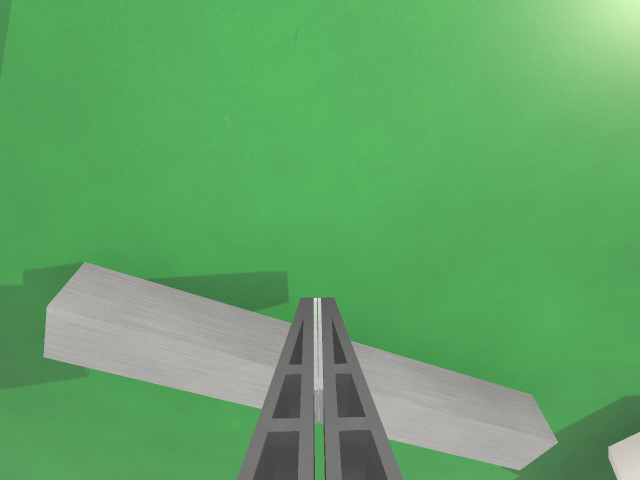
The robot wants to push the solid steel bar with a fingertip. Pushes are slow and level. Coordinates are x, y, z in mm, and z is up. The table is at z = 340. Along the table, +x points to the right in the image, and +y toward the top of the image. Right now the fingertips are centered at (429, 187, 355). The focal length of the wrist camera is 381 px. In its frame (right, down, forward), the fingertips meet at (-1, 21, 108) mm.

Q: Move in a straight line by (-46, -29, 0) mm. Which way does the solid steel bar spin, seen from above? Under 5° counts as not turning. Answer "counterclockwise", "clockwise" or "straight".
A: counterclockwise
